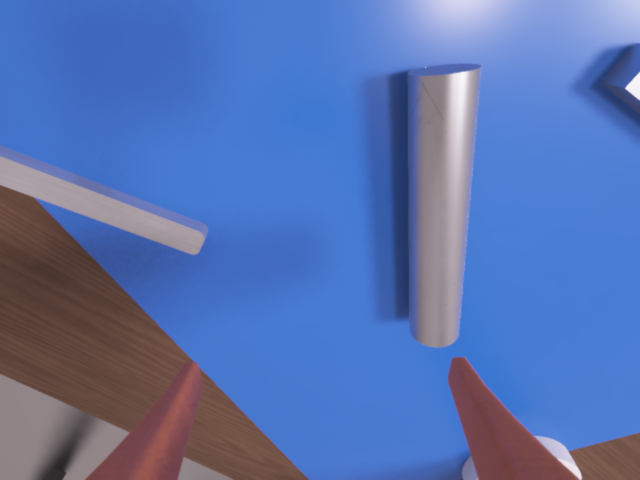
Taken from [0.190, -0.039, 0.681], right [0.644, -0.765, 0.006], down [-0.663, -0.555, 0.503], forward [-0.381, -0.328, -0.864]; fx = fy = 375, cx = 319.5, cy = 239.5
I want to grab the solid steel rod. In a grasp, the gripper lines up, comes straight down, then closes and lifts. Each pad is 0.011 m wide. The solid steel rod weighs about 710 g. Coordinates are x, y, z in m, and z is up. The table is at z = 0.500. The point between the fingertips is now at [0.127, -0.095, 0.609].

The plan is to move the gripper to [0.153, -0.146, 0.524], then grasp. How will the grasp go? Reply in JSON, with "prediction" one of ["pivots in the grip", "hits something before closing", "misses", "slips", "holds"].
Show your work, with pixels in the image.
Open fingertips: [364, 251] and [506, 248]
Their height above the table: 0.024 m
Way in: clear.
The fingers overlap it by 0.005 m from their tips.
They meet a corner or a slope.
That's too steep for friction to hold.
Answer: {"prediction": "slips"}

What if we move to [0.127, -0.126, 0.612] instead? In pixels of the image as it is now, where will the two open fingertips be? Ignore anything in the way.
[287, 428] and [521, 424]

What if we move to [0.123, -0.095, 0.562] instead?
[228, 281] and [407, 278]
